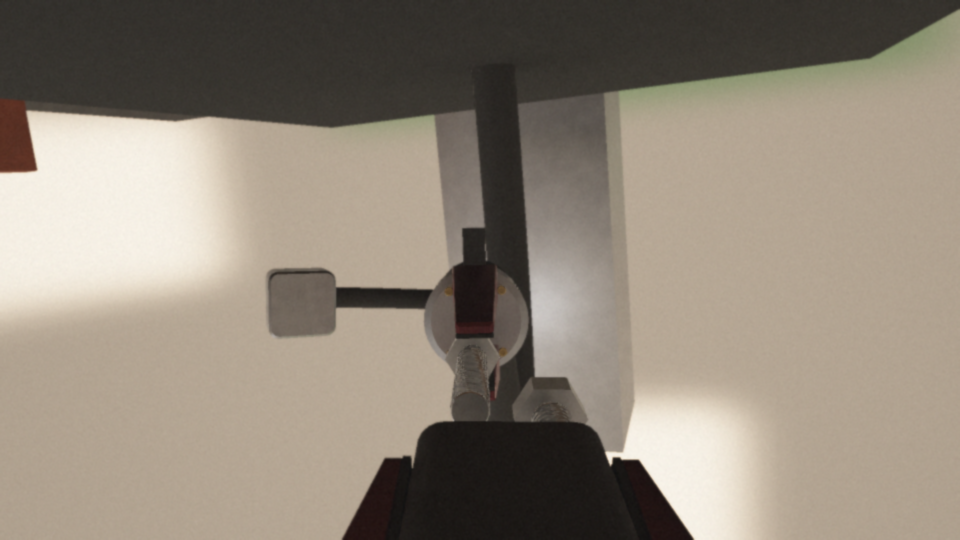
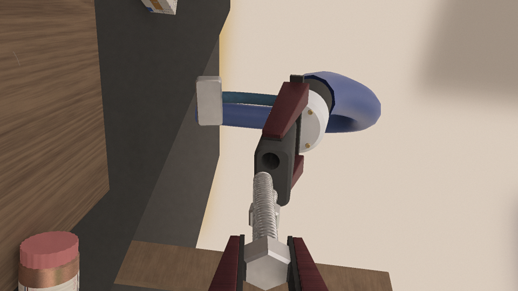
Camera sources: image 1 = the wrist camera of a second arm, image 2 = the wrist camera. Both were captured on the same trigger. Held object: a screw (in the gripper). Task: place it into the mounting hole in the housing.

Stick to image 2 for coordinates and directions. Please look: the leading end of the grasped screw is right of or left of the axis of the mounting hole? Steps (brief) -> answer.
Leading end at (262, 179), mounting hole at (270, 161)
Gap along the axis ≈ 20.4 mm
Pushed straight in, it lands at (266, 165)
Its miss has a component of 2.1 px left
Scale that way ≈ 1.5 px/mm
Offset = 2.1 / 1.5 = 1.4 mm
=> Left
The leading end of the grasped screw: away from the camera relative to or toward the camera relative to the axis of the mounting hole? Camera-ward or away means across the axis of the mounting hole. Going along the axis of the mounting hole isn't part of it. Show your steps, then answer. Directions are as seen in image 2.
Image 2: leading end at (262, 179), mounting hole at (270, 161)
Image 1: leading end at (470, 411), mounting hole at (457, 456)
Let g be the gap along the axis, d the offset away from image 2's camera, and s the offset to the right in image 2
s ≈ -1.4 mm
In image 2 it looks 12.1 mm out along the axis: 0.45 g + 0.89 d + 0.01 s = 12.1
In image 1 it looks 2.8 mm across the axis (right is positive): 0.96 d + 0.28 s = 2.8
Solving: g = 20.3 mm, d = 3.3 mm
=> Away
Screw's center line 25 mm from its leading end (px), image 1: (471, 387)
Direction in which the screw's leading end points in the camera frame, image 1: [0.00, 0.08, -1.00]
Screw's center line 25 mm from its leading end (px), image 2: (263, 202)
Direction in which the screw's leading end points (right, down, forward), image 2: [-0.01, -0.39, 0.92]
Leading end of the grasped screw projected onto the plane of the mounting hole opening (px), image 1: (469, 448)
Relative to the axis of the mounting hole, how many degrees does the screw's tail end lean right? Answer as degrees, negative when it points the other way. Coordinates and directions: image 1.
0
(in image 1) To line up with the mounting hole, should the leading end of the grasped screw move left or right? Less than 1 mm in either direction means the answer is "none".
Left
